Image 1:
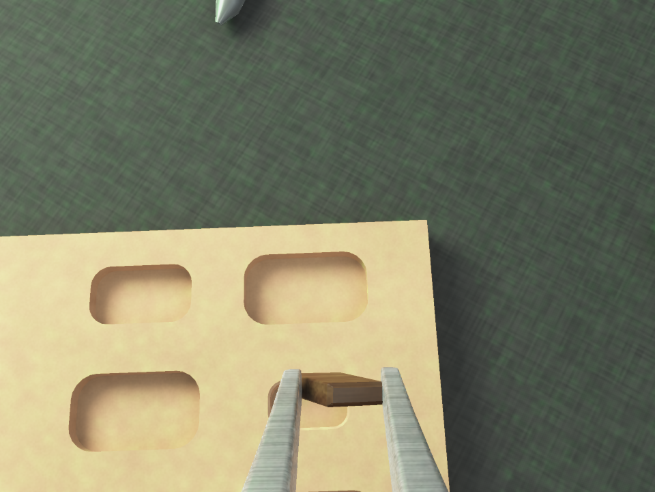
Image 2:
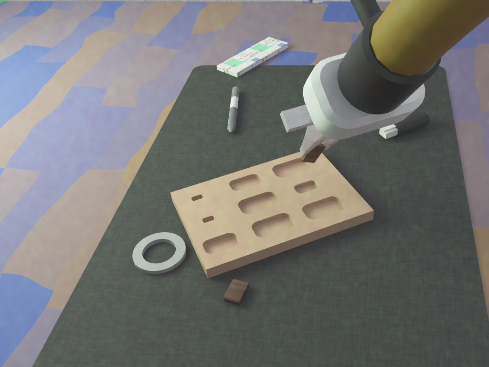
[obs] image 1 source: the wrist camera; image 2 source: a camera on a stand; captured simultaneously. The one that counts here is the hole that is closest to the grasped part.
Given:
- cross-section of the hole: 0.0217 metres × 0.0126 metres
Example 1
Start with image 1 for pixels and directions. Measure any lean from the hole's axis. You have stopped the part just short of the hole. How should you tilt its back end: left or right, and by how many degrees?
Left, 28°
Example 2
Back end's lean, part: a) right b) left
a
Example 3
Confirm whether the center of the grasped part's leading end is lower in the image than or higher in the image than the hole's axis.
higher
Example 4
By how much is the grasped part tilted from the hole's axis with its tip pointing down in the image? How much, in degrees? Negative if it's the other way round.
-12
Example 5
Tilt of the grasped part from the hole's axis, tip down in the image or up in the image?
up
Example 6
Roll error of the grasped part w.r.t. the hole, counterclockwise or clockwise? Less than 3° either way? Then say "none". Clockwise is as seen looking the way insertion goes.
none
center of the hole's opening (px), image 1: (308, 404)
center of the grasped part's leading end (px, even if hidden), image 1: (314, 383)
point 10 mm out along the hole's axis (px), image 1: (306, 401)
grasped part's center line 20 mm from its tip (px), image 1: (354, 393)
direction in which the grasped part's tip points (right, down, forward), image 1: [-0.46, 0.07, 0.89]
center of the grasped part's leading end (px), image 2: (306, 161)
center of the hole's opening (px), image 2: (306, 186)
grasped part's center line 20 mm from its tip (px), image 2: (318, 145)
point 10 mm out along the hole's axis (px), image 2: (306, 178)
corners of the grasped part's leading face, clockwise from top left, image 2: (300, 158), (311, 160), (313, 163), (302, 161)
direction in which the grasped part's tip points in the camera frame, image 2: [-0.43, 0.68, 0.59]
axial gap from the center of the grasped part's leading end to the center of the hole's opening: 27 mm
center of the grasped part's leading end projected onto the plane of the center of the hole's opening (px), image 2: (307, 183)
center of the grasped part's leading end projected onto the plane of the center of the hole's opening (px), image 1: (318, 392)
